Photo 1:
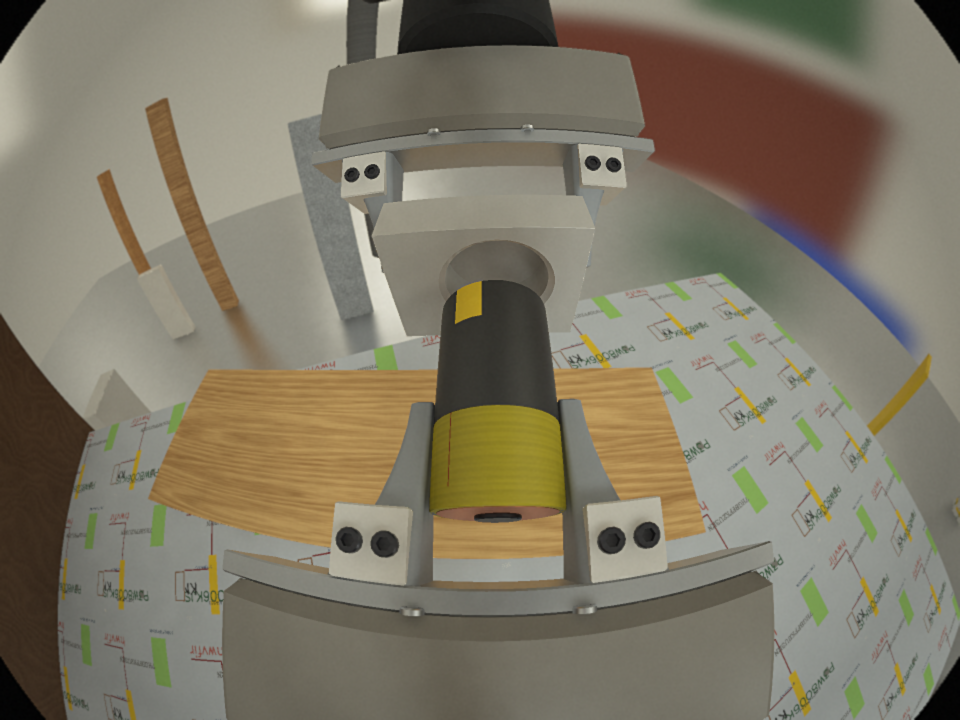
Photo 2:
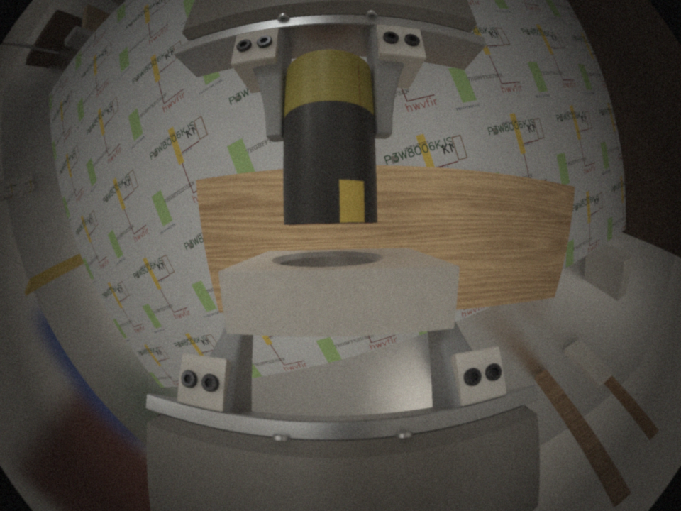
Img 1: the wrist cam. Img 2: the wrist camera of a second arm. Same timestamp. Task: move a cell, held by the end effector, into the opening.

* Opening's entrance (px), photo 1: (496, 285)
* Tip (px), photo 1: (494, 315)
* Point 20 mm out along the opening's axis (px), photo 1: (498, 332)
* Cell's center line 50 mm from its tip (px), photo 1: (497, 472)
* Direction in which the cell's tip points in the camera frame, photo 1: [0.00, -0.85, 0.53]
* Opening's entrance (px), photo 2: (327, 257)
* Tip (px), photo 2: (330, 224)
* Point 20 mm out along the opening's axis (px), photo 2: (326, 200)
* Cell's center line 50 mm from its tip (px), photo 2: (328, 95)
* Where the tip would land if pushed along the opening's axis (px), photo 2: (331, 256)
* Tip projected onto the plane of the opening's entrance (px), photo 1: (493, 289)
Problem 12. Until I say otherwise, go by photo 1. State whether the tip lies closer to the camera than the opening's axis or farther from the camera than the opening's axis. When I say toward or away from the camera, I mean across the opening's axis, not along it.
Farther
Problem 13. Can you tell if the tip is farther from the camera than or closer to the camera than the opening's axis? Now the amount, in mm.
Farther, 1.9 mm
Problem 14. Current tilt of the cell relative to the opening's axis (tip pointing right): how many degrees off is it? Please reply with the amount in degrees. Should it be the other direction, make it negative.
0.0
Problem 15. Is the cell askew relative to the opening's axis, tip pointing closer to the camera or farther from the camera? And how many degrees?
0.0°
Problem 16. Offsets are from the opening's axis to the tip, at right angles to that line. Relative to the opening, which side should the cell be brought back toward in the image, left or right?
Right
